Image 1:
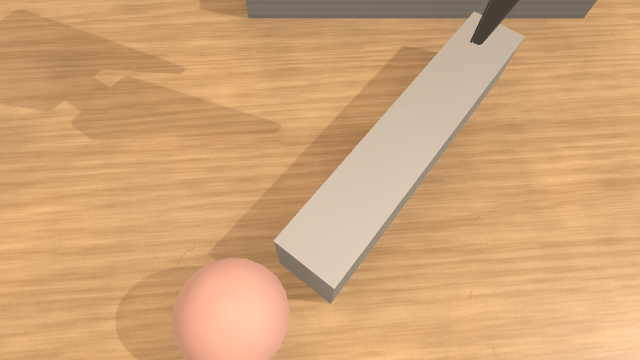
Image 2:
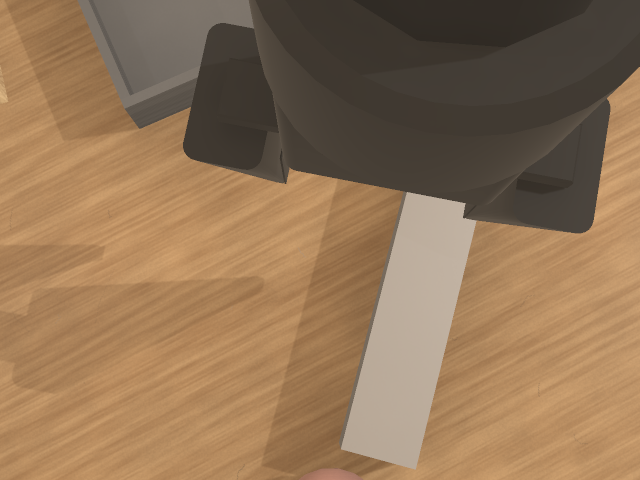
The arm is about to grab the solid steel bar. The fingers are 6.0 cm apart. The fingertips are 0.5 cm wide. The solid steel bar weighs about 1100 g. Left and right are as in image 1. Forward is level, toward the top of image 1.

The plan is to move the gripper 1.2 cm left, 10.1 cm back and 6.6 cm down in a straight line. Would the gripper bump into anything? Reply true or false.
true
